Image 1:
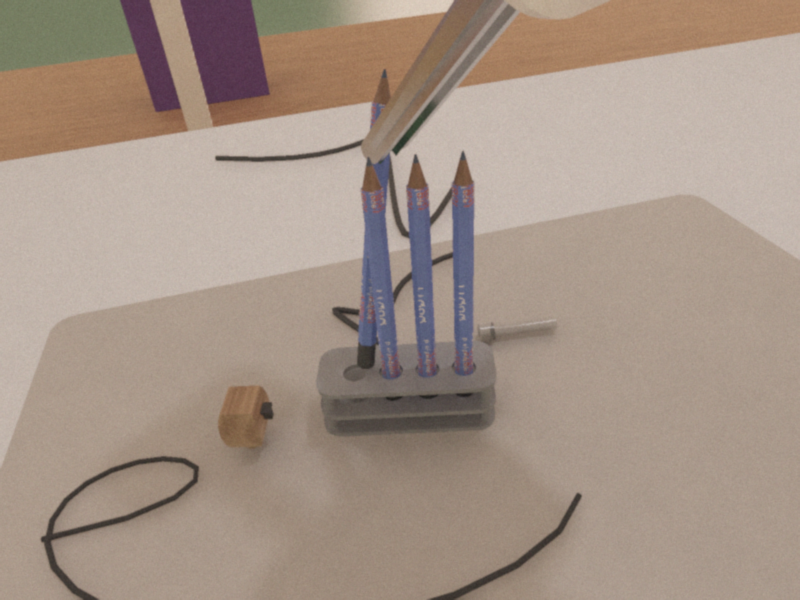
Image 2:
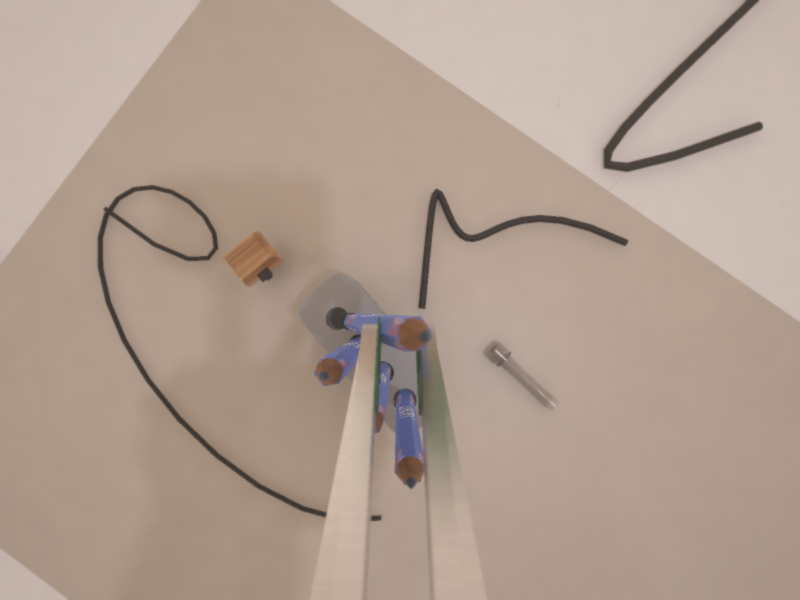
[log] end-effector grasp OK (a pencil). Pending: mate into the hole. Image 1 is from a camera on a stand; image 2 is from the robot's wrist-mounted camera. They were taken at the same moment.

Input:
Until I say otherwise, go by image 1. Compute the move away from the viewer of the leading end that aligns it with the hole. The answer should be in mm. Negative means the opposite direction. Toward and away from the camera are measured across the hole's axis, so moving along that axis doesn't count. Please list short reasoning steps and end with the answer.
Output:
Leading end at [365, 365], hole at [354, 372]
Gap along the axis ≈ 1.0 mm
Pushed straight in, it lands at [365, 366]
Its miss has a component of 4.4 px away from the viewer
Scale that way ≈ 1.34 px/mm
Offset = 4.4 / 1.34 = 3.3 mm
Answer: -3.3

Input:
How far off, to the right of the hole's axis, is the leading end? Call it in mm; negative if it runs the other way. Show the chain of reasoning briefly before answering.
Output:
Leading end at [365, 365], hole at [354, 372]
Gap along the axis ≈ 1.0 mm
Pushed straight in, it lands at [365, 366]
Its miss has a component of 11.6 px to the right
Scale that way ≈ 1.97 px/mm
Offset = 11.6 / 1.97 = 5.9 mm
Answer: 5.9

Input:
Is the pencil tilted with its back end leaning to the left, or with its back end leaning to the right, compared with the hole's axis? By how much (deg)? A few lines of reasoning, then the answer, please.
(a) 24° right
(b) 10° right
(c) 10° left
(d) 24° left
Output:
Leading end at [365, 365]
50 mm back along its center line: [371, 276]
If it were straight, that would be at [354, 285]
The difference has a component of 18.5 px to the right
At about 2.15 px/mm, that's 18.5 / 2.15 = 8.6 mm
Its back end leans asin(8.6 / 50) = 10° that way, so its leading end points to the left
Answer: b

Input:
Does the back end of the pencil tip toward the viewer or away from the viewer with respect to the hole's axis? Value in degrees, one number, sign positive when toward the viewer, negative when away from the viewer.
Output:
-8
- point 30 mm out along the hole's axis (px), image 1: [347, 327]
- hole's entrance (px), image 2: [337, 318]
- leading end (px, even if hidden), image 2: [349, 321]
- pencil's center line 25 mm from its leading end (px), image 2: [355, 322]
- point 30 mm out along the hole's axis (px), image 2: [328, 319]
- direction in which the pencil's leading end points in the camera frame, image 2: [-0.23, 0.05, 0.97]
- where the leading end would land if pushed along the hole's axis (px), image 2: [349, 321]
